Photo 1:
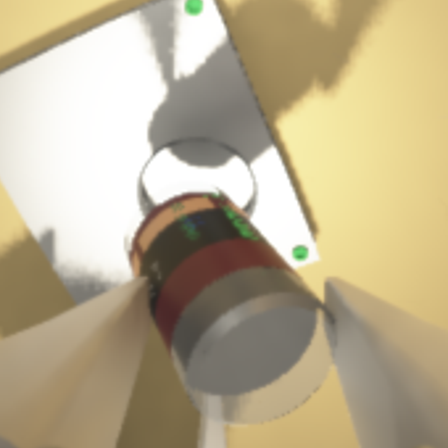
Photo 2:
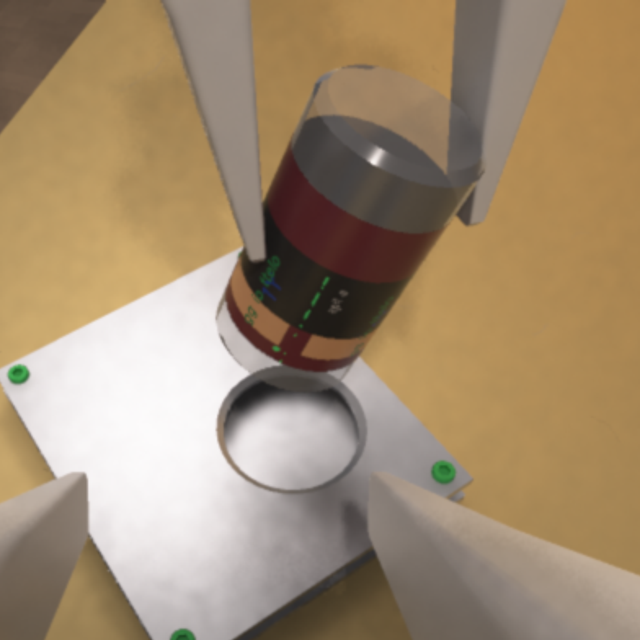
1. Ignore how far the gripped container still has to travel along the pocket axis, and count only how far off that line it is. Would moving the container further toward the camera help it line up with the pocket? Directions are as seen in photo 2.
Yes
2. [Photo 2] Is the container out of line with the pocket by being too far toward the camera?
No
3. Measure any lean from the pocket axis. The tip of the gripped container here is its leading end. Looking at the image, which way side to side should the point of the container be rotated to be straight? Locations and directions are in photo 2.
Right
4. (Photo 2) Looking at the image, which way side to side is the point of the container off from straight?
Left
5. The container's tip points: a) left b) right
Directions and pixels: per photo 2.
a
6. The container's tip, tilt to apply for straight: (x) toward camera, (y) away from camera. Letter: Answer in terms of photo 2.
y
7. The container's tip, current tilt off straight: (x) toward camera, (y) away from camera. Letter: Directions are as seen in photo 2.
x
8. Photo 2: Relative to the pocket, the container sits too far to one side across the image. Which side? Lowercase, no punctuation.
left
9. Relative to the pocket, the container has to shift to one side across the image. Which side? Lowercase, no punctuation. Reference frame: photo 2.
right
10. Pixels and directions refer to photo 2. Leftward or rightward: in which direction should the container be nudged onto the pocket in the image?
Rightward
